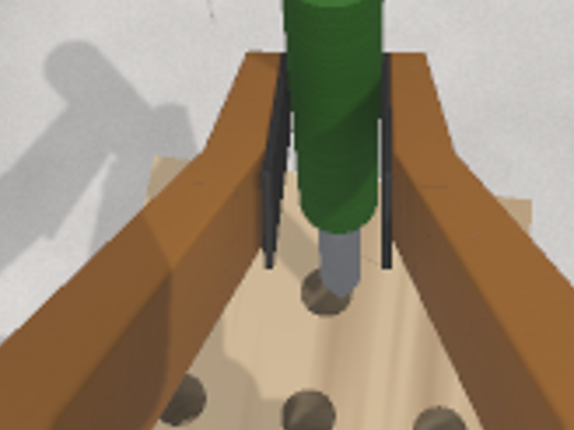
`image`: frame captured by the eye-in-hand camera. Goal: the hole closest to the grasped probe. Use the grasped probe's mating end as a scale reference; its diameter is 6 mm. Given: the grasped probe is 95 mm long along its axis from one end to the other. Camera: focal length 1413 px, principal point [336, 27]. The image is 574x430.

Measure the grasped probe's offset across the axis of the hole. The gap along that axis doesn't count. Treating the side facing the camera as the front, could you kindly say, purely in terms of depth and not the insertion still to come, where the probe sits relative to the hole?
In front of it
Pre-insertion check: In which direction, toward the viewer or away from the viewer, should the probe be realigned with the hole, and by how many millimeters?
Away from the viewer, 1.2 mm
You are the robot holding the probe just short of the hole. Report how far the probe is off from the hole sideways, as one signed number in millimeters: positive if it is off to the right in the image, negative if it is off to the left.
+2.3 mm
